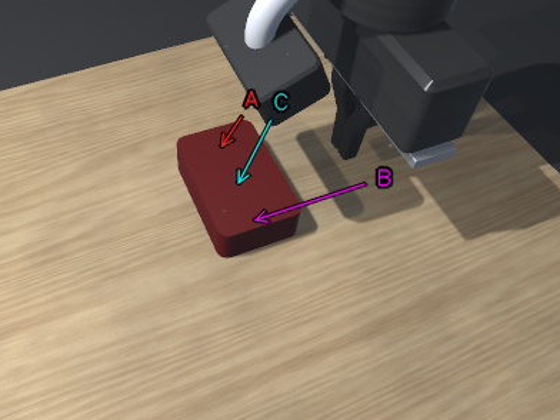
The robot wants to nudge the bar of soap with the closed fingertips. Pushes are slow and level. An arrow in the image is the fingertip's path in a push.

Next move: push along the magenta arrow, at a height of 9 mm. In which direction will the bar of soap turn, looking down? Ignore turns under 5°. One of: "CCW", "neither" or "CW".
CW
